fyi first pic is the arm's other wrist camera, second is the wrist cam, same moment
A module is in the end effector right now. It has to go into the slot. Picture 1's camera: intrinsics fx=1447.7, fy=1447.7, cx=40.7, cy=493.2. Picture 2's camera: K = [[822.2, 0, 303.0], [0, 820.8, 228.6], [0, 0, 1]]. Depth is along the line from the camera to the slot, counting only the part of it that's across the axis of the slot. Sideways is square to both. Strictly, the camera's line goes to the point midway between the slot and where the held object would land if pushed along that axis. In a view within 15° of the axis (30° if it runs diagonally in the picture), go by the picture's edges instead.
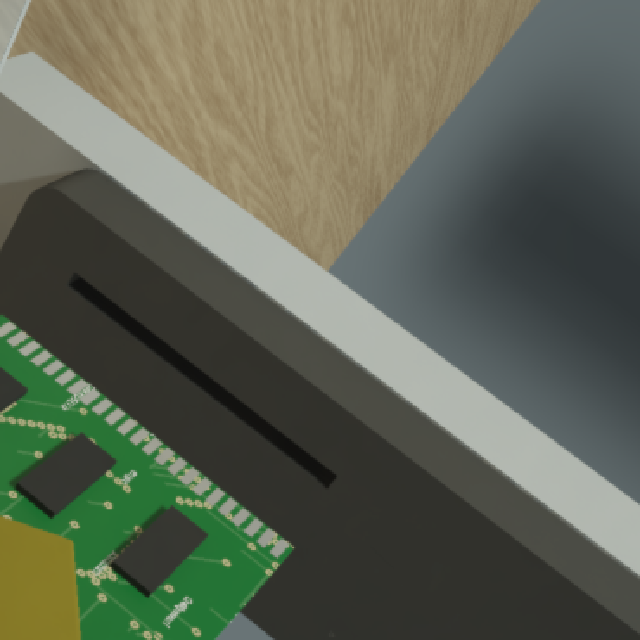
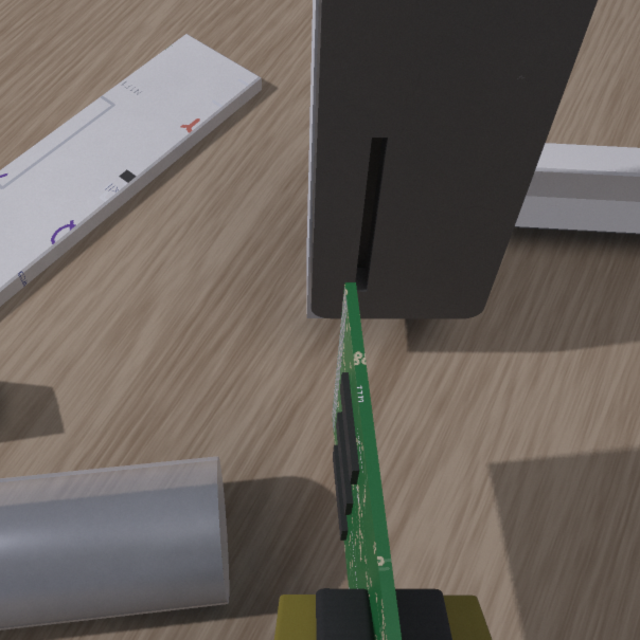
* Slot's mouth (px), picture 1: (198, 378)
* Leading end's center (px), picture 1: (142, 432)
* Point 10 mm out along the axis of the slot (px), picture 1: (169, 401)
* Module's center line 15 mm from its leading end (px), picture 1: (82, 482)
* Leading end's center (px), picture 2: (342, 357)
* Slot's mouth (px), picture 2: (369, 223)
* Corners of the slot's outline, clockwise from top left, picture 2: (371, 137), (388, 137), (366, 291), (354, 291)
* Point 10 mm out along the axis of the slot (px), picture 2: (371, 267)
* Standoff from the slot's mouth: 30 mm
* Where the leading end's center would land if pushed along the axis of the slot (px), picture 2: (337, 215)
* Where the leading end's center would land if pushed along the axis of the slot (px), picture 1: (234, 358)
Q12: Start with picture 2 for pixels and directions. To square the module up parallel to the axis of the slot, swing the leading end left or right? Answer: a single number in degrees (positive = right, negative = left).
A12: 3.9
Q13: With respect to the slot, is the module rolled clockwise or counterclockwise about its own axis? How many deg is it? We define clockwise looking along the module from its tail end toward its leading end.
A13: 0.0 deg
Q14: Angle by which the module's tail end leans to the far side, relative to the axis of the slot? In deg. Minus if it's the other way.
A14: 0.7
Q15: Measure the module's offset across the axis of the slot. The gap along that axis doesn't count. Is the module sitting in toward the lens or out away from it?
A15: in
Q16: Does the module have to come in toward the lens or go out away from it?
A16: out
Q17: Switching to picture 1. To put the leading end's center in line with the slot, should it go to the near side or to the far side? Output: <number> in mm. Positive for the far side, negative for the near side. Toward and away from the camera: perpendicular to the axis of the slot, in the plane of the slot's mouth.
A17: 7
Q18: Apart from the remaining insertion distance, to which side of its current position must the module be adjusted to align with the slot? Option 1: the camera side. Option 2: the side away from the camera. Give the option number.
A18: 2
